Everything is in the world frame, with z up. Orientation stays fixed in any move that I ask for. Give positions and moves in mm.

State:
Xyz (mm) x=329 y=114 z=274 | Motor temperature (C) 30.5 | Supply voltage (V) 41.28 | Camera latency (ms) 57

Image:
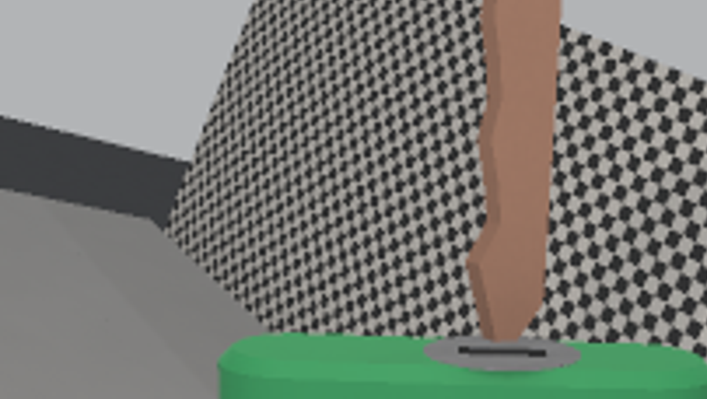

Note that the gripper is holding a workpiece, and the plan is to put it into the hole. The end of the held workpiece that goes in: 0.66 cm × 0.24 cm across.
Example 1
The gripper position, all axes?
x=329 y=114 z=274
